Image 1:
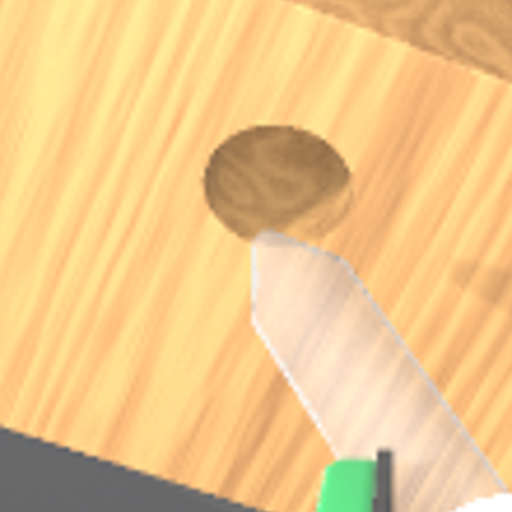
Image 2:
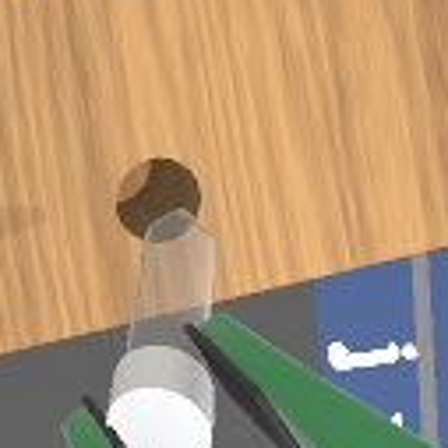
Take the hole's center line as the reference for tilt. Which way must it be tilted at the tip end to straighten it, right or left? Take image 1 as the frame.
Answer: right
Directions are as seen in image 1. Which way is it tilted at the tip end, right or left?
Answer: left
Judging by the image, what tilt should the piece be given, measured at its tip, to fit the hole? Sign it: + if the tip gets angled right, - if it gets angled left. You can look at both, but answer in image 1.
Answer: 27°
